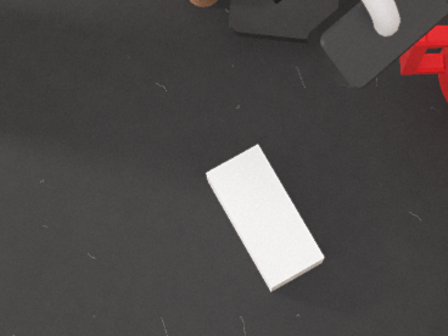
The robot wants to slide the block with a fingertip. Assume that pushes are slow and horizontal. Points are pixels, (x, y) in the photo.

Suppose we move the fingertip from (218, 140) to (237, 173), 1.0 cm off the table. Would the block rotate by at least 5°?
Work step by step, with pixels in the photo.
In the photo, it goes mostly down.
The center of mass is at (264, 218).
The push's line passes through the center of mass.
Pushing down, through the center of mass, slides it with almost no turn.
Answer: No
